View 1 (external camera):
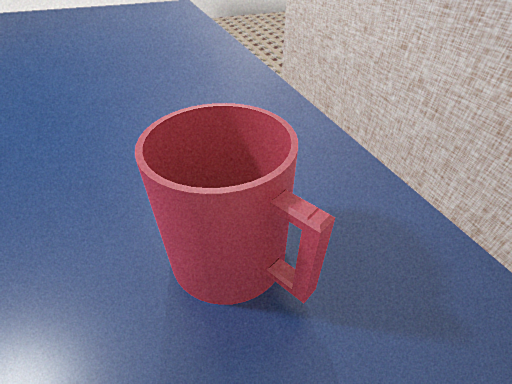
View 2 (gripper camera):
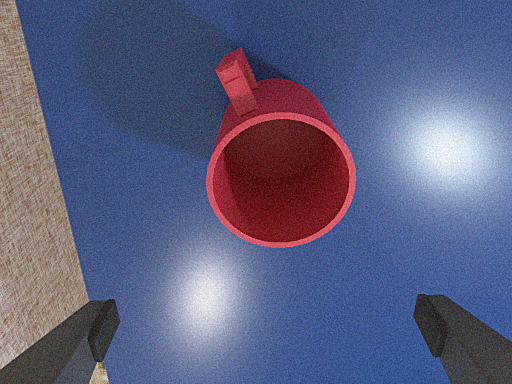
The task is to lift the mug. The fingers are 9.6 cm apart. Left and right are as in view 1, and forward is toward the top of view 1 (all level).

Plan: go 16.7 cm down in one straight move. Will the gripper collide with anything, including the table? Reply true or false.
true
